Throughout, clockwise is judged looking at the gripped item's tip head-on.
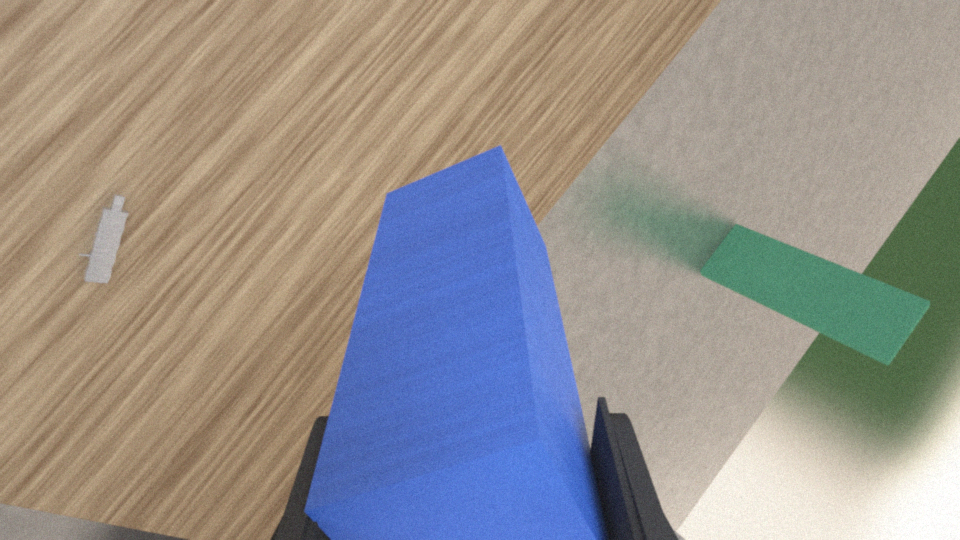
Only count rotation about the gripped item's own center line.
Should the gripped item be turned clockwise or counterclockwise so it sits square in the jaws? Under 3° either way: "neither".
counterclockwise

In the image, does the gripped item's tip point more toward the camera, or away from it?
away

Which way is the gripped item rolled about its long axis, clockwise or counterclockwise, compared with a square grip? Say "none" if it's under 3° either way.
clockwise
